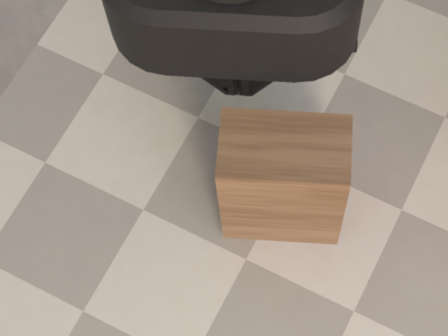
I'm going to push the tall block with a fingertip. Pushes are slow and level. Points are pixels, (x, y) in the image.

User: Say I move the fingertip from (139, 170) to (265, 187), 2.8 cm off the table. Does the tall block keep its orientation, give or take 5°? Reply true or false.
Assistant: true
